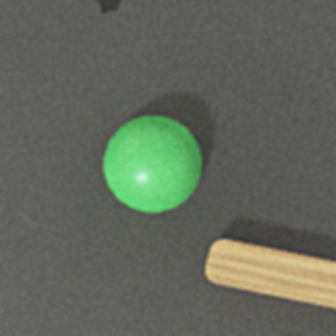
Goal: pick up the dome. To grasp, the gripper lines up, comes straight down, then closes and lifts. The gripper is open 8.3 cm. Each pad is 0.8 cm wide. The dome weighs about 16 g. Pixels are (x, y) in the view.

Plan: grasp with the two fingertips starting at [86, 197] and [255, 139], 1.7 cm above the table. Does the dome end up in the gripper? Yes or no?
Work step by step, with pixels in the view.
Way in: clear.
The fingers overlap it by 0.5 cm from their tips.
They meet a corner or a slope.
That's too steep for friction to hold.
Answer: No
